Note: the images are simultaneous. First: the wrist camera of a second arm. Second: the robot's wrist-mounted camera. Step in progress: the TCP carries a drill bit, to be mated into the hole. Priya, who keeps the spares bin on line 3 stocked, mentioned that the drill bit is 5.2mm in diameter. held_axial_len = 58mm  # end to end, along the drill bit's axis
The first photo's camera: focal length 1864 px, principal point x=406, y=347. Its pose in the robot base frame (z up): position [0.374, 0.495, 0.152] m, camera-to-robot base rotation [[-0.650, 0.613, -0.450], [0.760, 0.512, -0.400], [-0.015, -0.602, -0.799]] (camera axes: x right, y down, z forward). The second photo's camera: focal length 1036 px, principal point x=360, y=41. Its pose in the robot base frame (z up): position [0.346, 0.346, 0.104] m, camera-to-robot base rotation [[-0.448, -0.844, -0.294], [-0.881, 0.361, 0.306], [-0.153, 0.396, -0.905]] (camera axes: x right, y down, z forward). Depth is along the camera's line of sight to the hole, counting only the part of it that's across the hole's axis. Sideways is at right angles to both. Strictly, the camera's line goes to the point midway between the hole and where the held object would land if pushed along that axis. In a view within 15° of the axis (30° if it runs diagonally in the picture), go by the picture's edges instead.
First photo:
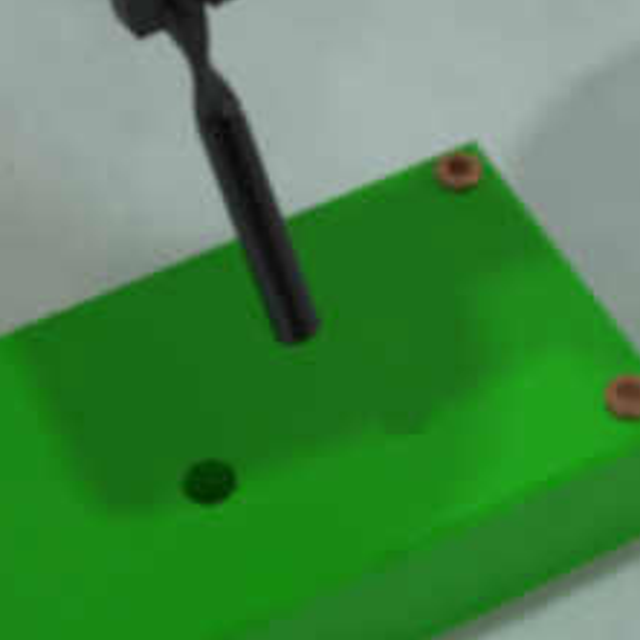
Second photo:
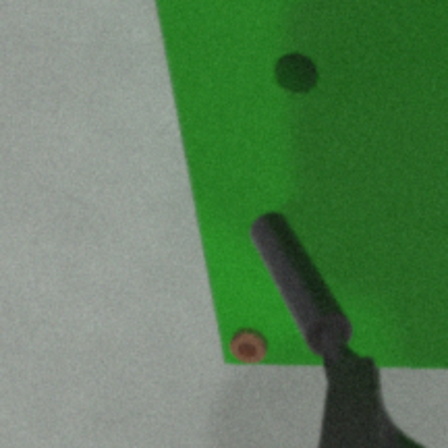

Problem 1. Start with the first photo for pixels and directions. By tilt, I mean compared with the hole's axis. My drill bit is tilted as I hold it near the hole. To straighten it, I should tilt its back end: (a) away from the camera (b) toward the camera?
b

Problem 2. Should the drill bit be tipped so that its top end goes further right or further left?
right

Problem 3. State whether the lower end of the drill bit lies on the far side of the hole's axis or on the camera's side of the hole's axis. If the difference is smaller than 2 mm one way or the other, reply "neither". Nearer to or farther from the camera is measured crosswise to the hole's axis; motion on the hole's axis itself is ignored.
Far side
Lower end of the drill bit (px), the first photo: x=299, y=335
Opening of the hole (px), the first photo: x=209, y=481
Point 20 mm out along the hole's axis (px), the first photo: x=190, y=377
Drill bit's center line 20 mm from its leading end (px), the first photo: x=238, y=168
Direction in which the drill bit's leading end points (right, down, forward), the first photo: [0.28, 0.84, 0.45]
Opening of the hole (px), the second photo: x=295, y=74
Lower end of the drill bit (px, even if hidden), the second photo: x=268, y=228
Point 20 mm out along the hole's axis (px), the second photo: x=262, y=142
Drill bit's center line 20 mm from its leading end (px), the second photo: x=314, y=309
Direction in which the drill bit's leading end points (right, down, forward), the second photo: [-0.34, -0.29, 0.90]
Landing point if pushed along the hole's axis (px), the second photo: x=301, y=151
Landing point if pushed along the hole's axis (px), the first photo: x=310, y=442
